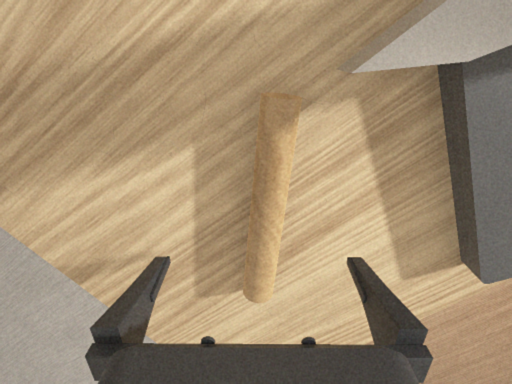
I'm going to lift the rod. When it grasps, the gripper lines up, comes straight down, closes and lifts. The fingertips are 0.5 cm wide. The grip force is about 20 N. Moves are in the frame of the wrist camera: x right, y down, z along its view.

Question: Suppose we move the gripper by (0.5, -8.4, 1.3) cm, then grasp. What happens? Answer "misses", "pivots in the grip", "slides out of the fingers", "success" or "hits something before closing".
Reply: success

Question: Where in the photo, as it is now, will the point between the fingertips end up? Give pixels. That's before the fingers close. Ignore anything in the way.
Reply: (266, 112)

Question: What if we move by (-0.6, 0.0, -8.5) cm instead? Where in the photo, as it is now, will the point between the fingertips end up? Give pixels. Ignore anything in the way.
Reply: (237, 335)

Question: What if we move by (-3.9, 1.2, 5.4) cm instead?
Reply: (204, 258)

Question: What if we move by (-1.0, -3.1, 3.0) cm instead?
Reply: (241, 200)

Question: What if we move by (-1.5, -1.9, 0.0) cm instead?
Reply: (231, 225)
